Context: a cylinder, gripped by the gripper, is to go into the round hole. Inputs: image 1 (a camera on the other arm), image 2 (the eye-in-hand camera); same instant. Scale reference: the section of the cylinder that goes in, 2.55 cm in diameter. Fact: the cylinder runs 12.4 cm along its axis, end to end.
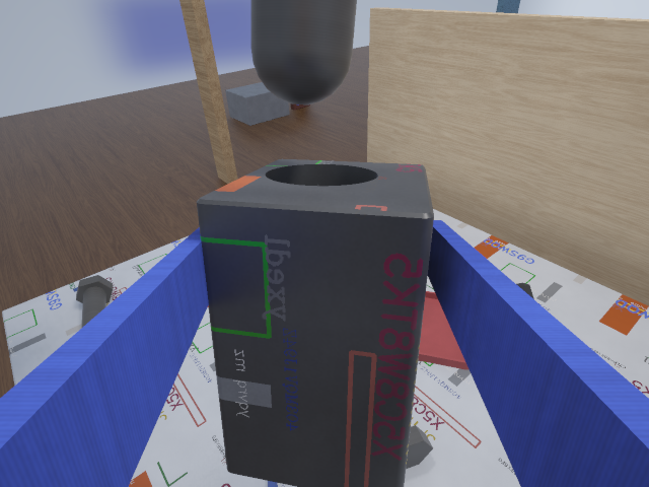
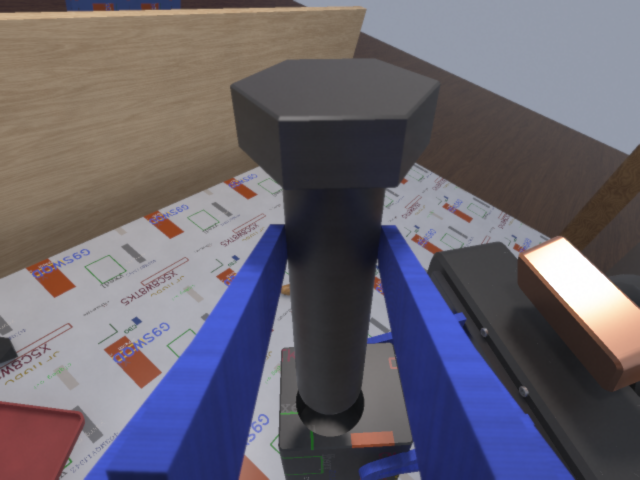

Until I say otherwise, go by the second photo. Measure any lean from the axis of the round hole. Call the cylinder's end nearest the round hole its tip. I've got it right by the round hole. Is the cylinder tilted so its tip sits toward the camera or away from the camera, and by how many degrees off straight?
Tip toward the camera, 4°

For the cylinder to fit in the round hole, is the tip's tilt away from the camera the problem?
No

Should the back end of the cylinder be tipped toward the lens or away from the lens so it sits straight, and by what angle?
Toward the lens, 4°

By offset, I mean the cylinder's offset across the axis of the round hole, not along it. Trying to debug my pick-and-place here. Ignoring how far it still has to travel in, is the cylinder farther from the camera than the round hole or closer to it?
Closer

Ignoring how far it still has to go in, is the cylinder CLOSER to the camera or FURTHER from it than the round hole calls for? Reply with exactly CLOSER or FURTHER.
CLOSER
